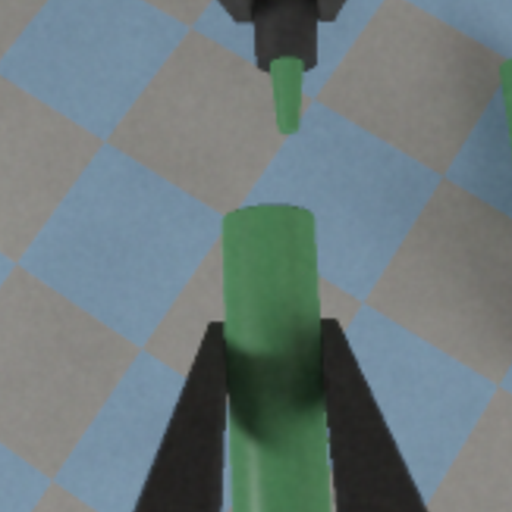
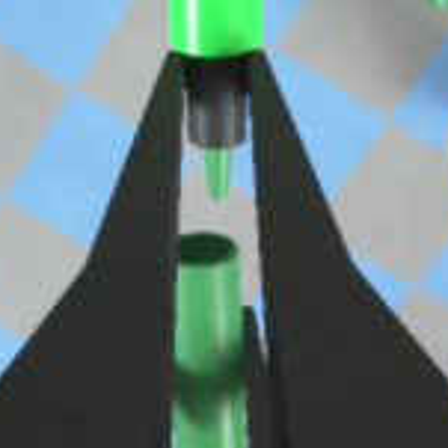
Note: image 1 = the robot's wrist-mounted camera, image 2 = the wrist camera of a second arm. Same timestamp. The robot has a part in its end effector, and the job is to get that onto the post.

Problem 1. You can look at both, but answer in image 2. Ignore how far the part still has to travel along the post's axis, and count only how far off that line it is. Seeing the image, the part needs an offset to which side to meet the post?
The right
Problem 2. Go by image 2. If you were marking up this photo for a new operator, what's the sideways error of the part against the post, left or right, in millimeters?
Left, 3 mm
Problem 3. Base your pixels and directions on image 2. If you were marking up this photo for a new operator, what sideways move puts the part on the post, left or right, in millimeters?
Right, 3 mm
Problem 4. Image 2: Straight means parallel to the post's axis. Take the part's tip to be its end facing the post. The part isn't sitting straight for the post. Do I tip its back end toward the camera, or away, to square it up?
Away
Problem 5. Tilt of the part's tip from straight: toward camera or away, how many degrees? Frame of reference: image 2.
Away, 5°
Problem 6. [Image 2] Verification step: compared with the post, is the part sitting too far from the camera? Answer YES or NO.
YES
